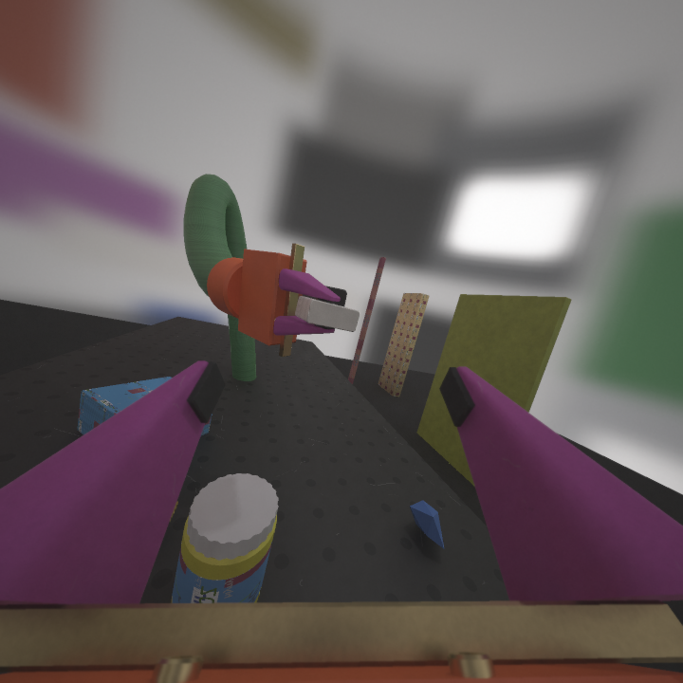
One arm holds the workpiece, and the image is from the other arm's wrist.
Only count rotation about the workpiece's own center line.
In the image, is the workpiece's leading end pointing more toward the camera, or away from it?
Toward
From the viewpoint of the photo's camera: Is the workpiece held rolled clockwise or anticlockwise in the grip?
Clockwise
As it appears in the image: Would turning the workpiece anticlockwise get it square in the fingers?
Yes
